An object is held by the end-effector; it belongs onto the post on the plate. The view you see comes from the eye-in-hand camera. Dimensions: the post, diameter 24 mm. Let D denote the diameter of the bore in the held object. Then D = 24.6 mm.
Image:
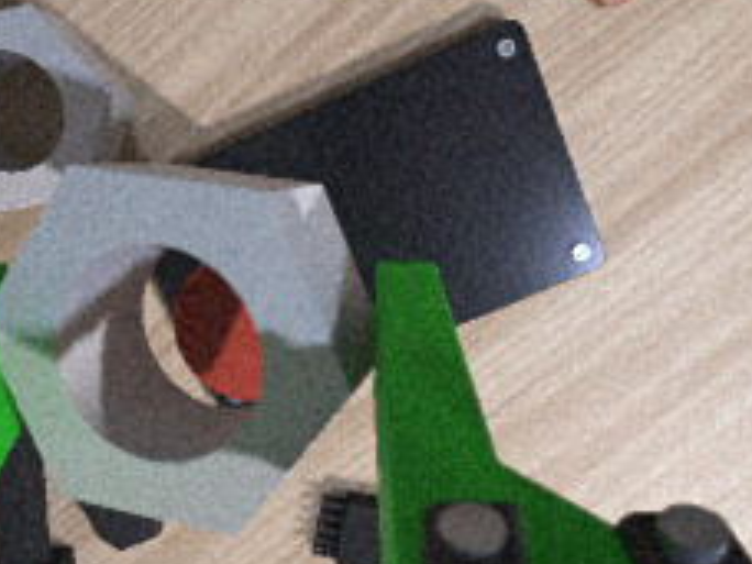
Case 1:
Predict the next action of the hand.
Tilt the object's back end 14° right, pivoting on its leading end. Move the object 1.7 mm right and 3.4 mm down in the image. Then slide it straight on.
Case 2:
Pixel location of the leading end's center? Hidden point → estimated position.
(227, 319)
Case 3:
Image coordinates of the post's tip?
(250, 327)
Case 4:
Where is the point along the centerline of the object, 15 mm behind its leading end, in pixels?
(177, 345)
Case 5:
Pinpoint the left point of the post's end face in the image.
(176, 327)
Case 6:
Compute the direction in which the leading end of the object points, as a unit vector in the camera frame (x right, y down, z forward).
[0.24, -0.23, 0.94]
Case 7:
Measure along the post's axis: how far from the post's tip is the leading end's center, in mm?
Unclear when looking along the axis: probably 5 to 18 mm. A side view would settle it.
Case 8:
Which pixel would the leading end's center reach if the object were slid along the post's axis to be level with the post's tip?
(238, 304)
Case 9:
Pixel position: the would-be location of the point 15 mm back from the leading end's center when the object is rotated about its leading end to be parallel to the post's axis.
(208, 346)
